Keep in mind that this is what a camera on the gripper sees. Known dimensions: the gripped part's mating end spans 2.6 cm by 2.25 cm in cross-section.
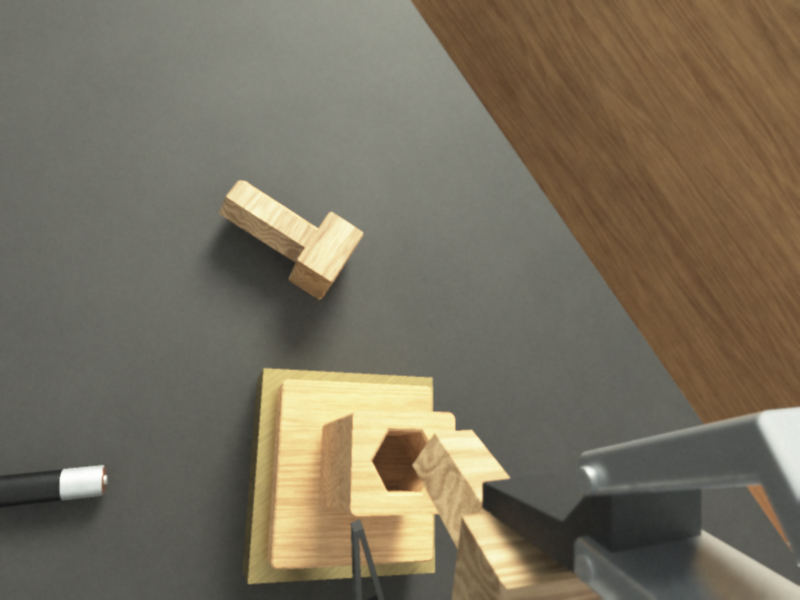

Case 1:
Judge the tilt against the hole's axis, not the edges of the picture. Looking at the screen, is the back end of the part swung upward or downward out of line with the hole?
downward
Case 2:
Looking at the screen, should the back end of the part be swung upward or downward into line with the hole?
upward
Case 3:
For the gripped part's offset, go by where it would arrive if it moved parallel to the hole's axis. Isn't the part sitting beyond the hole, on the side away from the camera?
Yes
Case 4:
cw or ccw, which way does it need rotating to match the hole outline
cw
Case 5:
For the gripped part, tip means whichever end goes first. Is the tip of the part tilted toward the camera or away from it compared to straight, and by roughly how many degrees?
Away from the camera, 2°
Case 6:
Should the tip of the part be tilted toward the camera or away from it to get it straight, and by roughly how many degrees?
Toward the camera, 2°
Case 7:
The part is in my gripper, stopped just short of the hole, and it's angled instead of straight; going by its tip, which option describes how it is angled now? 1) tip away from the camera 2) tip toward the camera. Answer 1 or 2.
1
